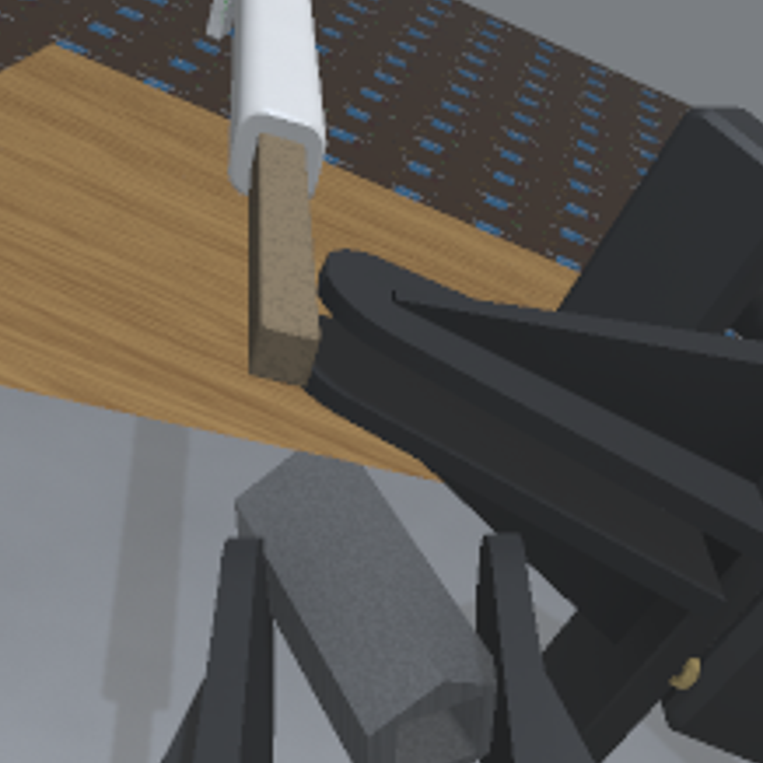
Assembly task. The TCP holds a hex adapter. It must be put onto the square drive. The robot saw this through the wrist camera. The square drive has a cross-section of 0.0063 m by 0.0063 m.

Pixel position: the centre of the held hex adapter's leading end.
(299, 509)
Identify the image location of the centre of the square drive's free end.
(283, 357)
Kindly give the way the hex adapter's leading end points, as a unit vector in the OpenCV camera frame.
[-0.43, -0.70, 0.57]
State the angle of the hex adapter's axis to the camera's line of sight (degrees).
45 degrees
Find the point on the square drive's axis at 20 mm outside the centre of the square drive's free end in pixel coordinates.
(287, 465)
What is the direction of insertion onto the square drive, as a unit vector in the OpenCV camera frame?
[-0.09, -0.69, 0.71]
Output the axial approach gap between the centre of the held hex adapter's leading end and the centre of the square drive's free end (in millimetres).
31.7 mm
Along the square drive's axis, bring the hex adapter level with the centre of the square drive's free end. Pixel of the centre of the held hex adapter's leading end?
(291, 326)
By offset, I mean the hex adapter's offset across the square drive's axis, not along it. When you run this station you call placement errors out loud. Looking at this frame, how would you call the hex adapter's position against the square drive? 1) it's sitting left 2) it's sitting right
2
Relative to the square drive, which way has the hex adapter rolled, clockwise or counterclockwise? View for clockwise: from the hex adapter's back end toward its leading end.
Counterclockwise
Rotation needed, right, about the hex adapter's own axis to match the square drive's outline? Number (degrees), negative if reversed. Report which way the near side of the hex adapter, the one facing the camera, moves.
18
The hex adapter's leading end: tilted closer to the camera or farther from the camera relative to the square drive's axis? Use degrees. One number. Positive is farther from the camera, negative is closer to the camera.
-6
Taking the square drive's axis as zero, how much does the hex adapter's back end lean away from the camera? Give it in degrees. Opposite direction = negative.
6
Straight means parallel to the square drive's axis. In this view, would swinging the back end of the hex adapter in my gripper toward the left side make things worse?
No
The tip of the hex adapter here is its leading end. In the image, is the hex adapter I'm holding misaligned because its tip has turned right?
No
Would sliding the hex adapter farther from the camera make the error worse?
No
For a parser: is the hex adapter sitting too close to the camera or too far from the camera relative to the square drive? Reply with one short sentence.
It is too close to the camera.
